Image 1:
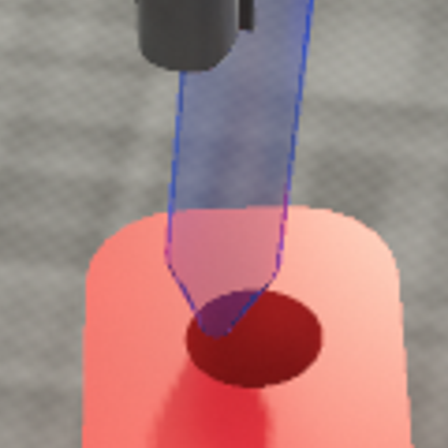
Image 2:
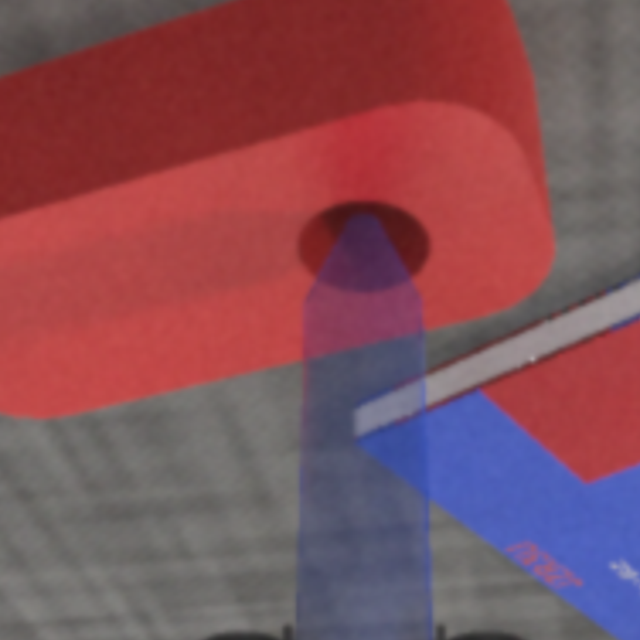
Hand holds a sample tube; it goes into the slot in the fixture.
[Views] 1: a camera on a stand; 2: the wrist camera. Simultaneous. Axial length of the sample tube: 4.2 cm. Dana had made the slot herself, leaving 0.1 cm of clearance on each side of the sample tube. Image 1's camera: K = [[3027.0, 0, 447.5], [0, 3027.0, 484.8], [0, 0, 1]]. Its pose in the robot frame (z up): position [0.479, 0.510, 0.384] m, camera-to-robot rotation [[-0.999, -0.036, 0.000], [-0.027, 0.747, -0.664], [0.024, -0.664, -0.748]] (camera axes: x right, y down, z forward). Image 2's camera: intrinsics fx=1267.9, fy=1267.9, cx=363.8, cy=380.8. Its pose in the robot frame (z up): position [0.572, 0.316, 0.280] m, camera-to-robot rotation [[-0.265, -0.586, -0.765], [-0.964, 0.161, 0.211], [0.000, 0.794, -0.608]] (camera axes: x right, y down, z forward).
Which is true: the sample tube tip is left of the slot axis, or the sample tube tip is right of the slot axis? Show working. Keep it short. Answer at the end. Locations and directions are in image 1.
Tip at [215, 326], slot at [254, 338]
Gap along the axis ≈ 0.3 mm
Pushed straight in, it lands at [215, 329]
Its miss has a component of 38.1 px left
Scale that way ≈ 12.17 px/mm
Offset = 38.1 / 12.17 = 3.1 mm
Answer: left
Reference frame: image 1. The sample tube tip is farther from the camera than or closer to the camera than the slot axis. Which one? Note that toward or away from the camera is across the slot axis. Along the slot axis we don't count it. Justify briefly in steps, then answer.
Image 1: tip at [215, 326], slot at [254, 338]
Image 2: tip at [363, 222], slot at [363, 248]
Let g be the gap along the axis, d the offset away from image 1's camera, and s the offset to the right in image 1
s ≈ -3.1 mm
In image 1 it looks 1.0 mm out along the axis: 0.7 g + 0.71 d + 0.01 s = 1.0
In image 2 it looks -2.1 mm out along the axis: 0.73 g - 0.25 d + 0.64 s = -2.1
Solving: g = 0.3 mm, d = 1.2 mm
Answer: farther
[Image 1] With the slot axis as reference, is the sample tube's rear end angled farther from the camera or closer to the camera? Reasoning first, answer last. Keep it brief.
If it were straight, the sample tube would be seen about 45° from end-on
It's seen about 43° from end-on
Its rear end leans 45 - 43 = 2° closer to the camera, so its tip points farther from the camera
Answer: closer
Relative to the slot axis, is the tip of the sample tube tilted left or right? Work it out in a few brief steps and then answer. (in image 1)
Tip at [215, 326]
30 mm back along its center line: [244, 56]
If it were straight, that would be at [202, 45]
The difference has a component of 41.1 px right
At about 13.39 px/mm, that's 41.1 / 13.39 = 3.1 mm
Its rear end leans asin(3.1 / 30) = 6° that way, so its tip points left
Answer: left
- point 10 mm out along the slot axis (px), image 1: [251, 250]
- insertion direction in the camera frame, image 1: [-0.02, 0.66, 0.75]
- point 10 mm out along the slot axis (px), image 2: [363, 339]
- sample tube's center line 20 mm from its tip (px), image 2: [363, 434]
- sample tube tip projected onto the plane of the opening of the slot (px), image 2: [363, 220]
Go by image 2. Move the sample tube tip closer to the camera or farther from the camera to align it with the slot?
farther
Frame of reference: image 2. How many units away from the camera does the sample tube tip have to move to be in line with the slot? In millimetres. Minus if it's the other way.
3.3
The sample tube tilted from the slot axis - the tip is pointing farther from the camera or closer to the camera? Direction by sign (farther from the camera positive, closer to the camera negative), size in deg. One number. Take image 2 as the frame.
-6
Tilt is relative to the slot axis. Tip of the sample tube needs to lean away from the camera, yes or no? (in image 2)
Yes
